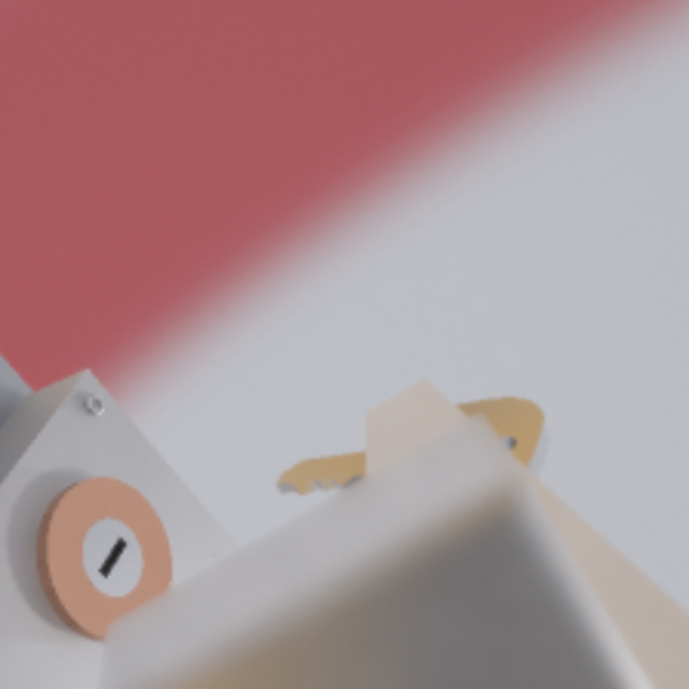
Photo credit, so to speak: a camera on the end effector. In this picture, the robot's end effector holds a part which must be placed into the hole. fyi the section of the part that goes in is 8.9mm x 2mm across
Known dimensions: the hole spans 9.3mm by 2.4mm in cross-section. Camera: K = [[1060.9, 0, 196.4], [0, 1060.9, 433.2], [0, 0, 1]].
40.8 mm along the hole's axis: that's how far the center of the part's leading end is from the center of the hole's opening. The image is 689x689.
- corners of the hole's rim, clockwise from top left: (120, 535), (127, 544), (105, 579), (98, 571)
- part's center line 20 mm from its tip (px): (388, 469)
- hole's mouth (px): (113, 557)
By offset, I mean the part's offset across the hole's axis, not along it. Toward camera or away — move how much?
3.6 mm toward the camera.
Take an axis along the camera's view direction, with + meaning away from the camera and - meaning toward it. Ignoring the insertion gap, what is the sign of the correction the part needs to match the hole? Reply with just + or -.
-
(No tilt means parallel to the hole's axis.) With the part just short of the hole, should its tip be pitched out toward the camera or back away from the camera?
Back away from the camera
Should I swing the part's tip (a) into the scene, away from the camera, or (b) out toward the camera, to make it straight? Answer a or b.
a
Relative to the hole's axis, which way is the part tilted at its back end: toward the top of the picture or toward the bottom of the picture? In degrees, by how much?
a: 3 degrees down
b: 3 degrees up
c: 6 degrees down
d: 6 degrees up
c
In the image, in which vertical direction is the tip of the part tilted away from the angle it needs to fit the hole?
Up
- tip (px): (281, 483)
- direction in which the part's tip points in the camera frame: [-0.79, 0.14, 0.60]
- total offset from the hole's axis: 6.3 mm
